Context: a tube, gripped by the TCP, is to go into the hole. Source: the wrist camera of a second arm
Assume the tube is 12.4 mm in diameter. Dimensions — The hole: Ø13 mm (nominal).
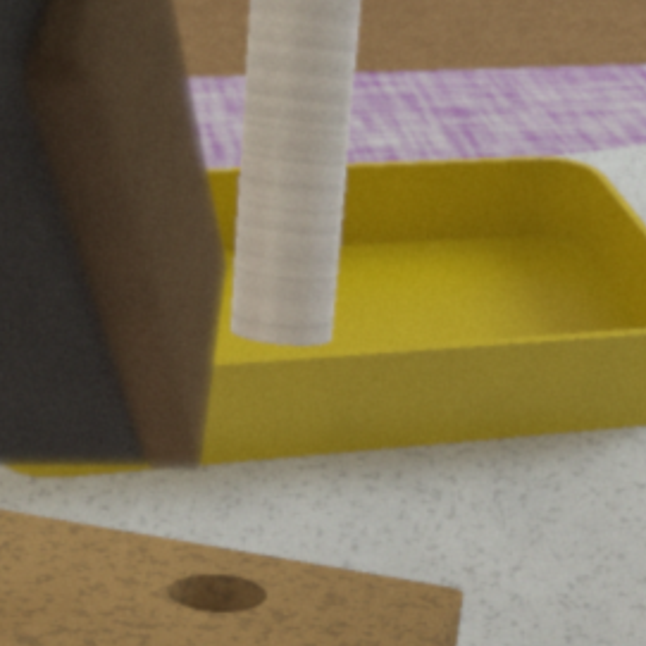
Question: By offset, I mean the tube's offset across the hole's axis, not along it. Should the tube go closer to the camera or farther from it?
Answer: Closer
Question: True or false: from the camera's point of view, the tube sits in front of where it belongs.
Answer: False
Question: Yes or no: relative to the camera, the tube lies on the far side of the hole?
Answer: Yes
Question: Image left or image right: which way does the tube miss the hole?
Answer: Image right
